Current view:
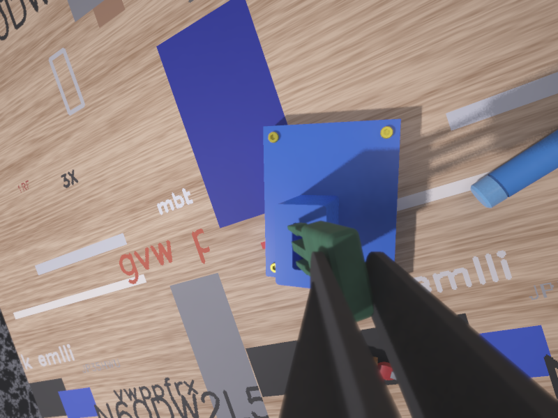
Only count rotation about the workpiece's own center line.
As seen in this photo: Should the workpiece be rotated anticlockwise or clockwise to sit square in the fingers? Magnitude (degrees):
Clockwise, 14.2°
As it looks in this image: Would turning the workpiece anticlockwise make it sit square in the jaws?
No
